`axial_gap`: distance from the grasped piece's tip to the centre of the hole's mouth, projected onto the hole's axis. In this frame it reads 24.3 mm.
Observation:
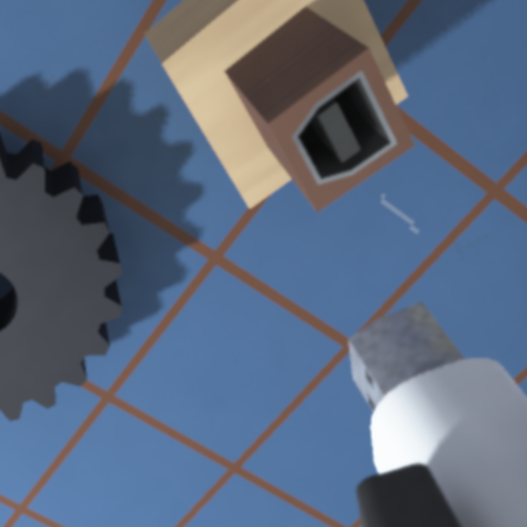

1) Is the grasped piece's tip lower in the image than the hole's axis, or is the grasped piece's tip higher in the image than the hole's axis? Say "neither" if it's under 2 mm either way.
Lower

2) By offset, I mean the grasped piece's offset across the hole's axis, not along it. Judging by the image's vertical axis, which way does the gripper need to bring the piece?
Up

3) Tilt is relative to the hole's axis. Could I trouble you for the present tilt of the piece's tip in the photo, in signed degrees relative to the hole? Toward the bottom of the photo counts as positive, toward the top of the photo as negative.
-9°

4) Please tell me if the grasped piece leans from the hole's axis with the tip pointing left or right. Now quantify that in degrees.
8° left

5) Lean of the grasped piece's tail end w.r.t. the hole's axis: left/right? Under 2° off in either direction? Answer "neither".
Right

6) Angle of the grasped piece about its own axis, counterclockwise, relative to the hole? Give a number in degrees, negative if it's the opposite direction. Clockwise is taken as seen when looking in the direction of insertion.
-16

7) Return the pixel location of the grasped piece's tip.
[385, 344]

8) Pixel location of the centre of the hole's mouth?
[341, 134]

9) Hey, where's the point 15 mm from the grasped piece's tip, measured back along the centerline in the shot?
[449, 438]

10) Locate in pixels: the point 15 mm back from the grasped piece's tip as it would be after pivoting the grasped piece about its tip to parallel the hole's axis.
[437, 418]

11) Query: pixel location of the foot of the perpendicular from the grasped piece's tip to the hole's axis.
[413, 205]

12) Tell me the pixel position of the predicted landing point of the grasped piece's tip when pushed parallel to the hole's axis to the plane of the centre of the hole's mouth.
[324, 256]

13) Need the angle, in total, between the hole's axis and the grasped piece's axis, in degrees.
12
